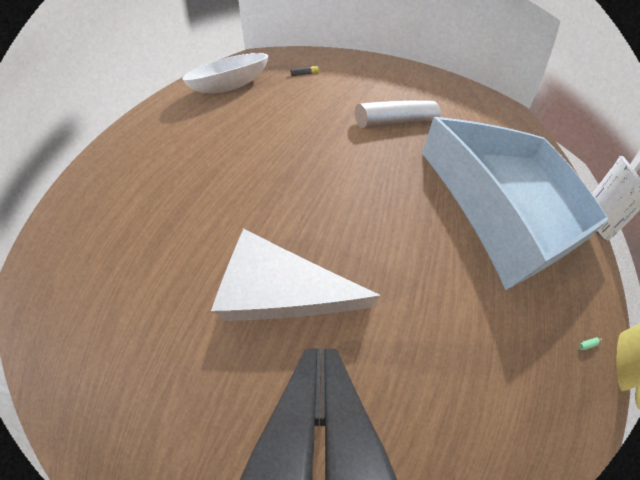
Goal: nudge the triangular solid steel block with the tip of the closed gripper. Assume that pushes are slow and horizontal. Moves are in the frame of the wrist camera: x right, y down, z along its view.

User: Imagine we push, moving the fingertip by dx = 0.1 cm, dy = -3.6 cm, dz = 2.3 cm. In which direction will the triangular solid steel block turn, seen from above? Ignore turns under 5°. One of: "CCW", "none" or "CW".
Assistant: CCW
